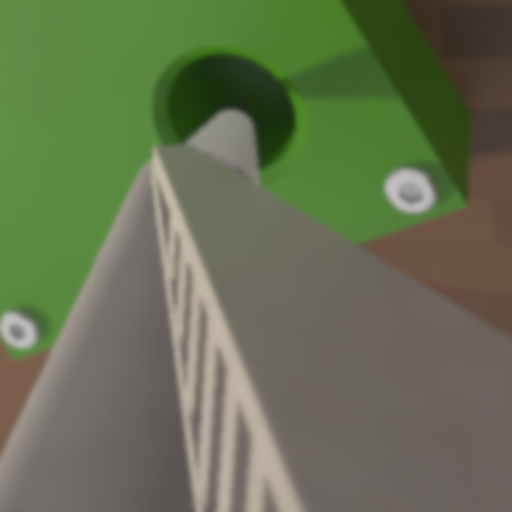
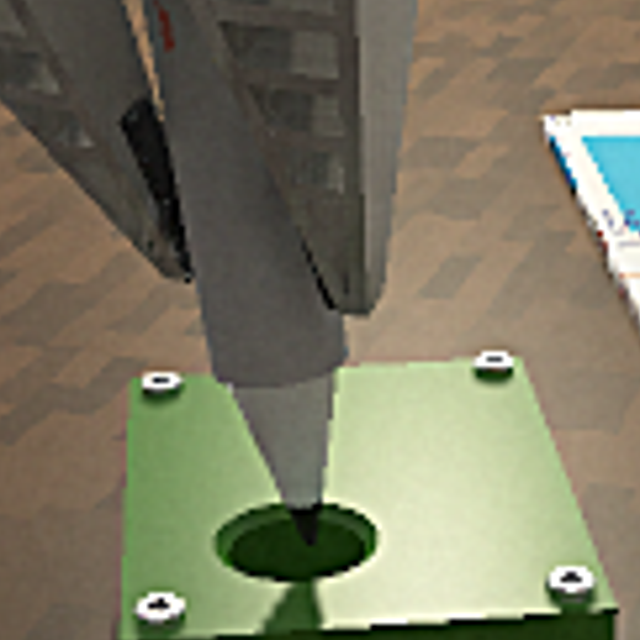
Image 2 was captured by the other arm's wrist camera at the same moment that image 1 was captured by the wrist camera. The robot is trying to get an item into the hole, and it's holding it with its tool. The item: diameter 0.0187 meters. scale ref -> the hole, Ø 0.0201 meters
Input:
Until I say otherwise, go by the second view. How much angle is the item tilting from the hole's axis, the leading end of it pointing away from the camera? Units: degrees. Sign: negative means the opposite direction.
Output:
-4
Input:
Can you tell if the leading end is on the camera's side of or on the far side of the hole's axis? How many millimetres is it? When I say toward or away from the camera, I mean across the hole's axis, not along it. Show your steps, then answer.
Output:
The second view: leading end at [311, 542], hole at [296, 539]
The first view: leading end at [243, 102], hole at [227, 118]
Let g be the gap along the axis, d the offset away from the second view's camera, and s the offset to the right in the second view
s ≈ 2.1 mm
In the second view it looks -0.4 mm out along the axis: 0.87 g + 0.49 d = -0.4
In the first view it looks 1.0 mm across the axis (right is positive): -0.61 d - 0.79 s = 1.0
Solving: g = 2.0 mm, d = -4.4 mm
=> Camera's side, 4.4 mm
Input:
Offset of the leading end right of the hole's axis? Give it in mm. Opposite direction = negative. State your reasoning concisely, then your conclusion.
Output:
Leading end at [311, 542], hole at [296, 539]
Gap along the axis ≈ 2.0 mm
Pushed straight in, it lands at [311, 554]
Its miss has a component of 14.3 px right
Scale that way ≈ 6.94 px/mm
Offset = 14.3 / 6.94 = 2.1 mm
=> 2.1
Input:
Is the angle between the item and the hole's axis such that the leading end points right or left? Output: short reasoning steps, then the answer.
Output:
Leading end at [311, 542]
50 mm back along its center line: [252, 201]
If it were straight, that would be at [295, 205]
The difference has a component of 42.3 px left
At about 7.76 px/mm, that's 42.3 / 7.76 = 5.5 mm
Its rear end leans asin(5.5 / 50) = 6° that way, so its leading end points right
=> Right
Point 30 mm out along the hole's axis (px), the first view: [180, 213]
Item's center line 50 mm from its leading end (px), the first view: [156, 328]
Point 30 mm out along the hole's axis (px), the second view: [286, 350]
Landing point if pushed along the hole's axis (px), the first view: [246, 97]
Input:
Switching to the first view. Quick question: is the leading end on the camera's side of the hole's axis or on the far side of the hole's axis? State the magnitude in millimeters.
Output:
Camera's side, 4.7 mm
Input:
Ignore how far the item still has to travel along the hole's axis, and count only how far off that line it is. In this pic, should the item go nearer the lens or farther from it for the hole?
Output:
Farther
